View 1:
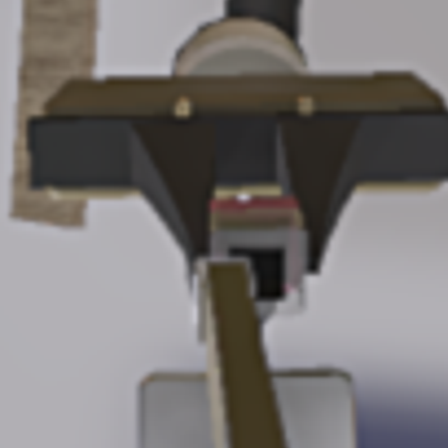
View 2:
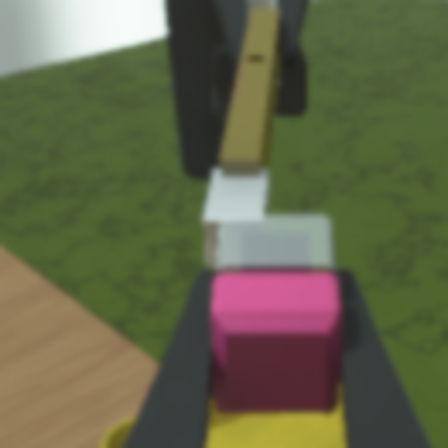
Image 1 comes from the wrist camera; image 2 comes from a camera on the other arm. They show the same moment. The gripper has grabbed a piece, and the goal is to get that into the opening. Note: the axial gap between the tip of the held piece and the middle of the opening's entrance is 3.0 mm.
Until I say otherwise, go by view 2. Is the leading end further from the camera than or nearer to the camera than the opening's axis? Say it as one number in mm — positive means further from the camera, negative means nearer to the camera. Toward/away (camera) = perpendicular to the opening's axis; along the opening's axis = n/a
-0.7
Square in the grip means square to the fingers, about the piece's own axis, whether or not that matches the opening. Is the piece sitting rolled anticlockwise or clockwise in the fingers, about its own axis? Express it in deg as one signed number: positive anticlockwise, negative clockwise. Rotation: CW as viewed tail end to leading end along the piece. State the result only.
0
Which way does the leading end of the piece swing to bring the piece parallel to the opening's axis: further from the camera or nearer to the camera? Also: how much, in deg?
1° nearer
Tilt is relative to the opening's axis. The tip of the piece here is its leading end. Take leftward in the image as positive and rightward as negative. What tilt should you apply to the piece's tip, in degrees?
-3°
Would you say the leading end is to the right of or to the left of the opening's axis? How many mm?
6.6 mm left
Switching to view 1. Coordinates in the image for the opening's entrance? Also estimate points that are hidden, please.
(258, 273)
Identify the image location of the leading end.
(221, 284)
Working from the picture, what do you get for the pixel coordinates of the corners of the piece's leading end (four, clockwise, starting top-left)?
(196, 261), (246, 259), (246, 307), (196, 309)
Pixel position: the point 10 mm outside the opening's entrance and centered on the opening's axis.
(259, 291)
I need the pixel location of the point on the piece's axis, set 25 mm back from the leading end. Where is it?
(230, 338)
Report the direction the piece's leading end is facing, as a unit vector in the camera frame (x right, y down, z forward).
[-0.10, -0.20, 0.97]
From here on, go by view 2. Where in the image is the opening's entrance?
(275, 260)
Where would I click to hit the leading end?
(233, 244)
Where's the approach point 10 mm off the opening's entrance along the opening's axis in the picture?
(275, 223)
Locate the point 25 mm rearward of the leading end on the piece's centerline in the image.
(246, 161)
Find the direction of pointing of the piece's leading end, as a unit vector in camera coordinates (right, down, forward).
[-0.05, 0.35, -0.94]
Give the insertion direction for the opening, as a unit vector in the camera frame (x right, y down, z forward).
[0.01, 0.33, -0.95]
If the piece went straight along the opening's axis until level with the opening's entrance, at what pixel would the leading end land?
(233, 255)
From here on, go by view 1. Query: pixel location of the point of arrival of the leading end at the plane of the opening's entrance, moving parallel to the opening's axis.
(221, 279)
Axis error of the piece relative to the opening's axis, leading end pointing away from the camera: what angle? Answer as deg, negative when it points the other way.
-1
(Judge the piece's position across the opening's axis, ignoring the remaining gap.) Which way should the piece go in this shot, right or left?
It should go right.
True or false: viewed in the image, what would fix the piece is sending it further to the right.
True
